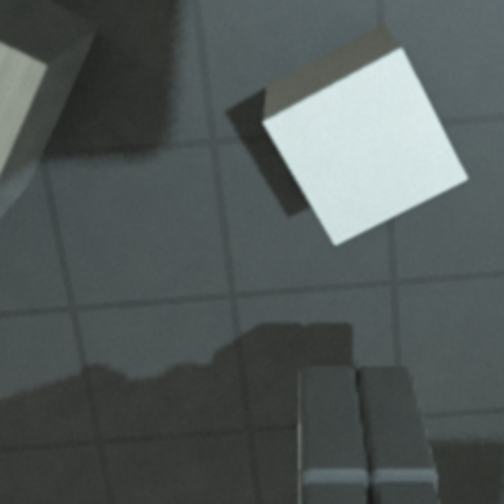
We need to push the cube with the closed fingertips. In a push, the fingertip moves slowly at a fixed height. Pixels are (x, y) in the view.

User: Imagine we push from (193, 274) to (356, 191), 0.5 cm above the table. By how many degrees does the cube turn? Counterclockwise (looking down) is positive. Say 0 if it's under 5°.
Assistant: 44
